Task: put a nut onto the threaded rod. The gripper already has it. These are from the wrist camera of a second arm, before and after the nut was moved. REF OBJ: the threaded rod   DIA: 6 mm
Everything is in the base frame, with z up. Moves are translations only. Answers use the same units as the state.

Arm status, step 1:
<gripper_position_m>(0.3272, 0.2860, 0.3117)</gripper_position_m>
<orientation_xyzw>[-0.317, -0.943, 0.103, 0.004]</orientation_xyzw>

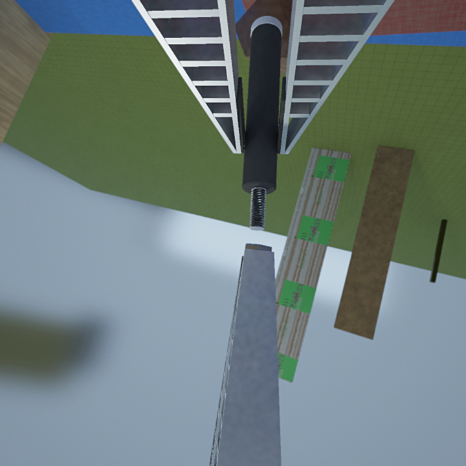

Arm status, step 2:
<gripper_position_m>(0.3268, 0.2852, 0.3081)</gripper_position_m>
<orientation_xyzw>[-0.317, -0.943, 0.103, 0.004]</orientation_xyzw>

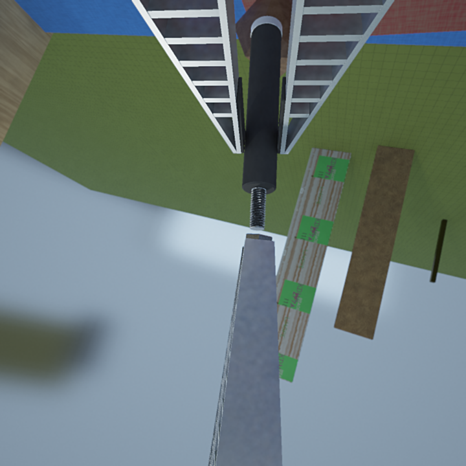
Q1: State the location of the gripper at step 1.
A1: (0.3272, 0.2860, 0.3117)
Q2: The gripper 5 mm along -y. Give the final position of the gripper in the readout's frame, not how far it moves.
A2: (0.3268, 0.2802, 0.3081)
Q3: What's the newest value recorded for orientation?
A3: [-0.317, -0.943, 0.103, 0.004]
